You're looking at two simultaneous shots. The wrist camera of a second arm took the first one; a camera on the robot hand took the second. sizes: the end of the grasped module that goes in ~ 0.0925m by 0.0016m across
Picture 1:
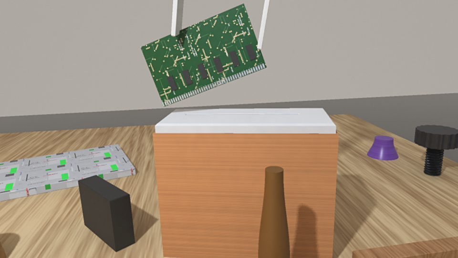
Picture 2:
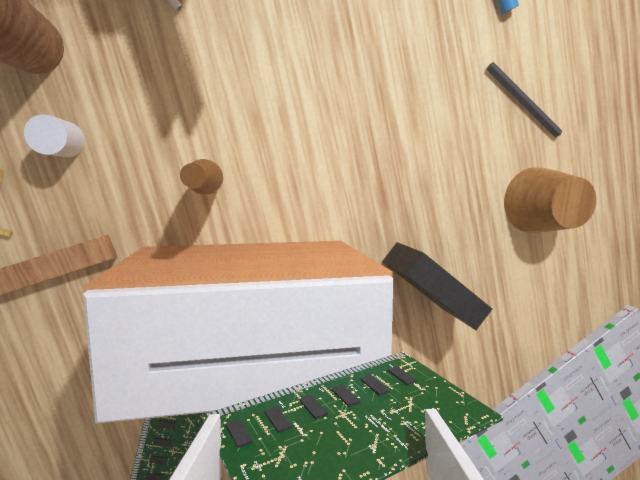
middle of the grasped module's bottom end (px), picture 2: (315, 380)
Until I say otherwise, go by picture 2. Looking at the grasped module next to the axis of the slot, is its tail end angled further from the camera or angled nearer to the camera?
further
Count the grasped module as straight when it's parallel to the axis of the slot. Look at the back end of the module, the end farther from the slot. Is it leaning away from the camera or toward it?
Away
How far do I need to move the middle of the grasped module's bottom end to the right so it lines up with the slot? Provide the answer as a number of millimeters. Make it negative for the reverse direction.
-21.5
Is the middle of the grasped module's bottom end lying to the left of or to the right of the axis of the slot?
right
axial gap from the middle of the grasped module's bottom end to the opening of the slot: 22.2 mm
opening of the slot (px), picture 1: (241, 114)
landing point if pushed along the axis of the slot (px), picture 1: (215, 113)
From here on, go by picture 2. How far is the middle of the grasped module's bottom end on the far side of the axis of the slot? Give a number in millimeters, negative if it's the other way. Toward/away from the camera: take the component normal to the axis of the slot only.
5.4
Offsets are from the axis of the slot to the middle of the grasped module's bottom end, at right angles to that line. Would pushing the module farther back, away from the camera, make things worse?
Yes
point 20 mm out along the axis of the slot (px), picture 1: (240, 90)
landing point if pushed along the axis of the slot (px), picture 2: (307, 357)
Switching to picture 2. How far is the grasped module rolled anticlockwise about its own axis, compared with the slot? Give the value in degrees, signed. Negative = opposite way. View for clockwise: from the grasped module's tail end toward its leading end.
1
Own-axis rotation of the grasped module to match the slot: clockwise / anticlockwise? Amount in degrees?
clockwise, 1°
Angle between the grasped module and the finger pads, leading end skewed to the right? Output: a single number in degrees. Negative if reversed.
-30
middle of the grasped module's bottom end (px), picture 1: (214, 87)
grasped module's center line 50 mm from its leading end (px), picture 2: (396, 460)
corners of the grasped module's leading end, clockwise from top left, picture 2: (208, 412), (398, 352), (398, 355), (208, 416)
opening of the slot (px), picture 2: (259, 359)
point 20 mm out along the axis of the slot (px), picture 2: (260, 380)
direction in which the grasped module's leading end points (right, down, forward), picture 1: [0.35, 0.93, 0.10]
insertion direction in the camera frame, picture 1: [0.03, 0.97, 0.25]
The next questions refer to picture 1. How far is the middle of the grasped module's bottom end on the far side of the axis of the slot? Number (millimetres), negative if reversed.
3.8
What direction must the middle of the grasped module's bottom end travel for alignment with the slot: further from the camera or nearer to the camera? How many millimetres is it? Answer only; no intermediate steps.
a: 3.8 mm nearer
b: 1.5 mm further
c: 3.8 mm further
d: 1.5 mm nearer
a
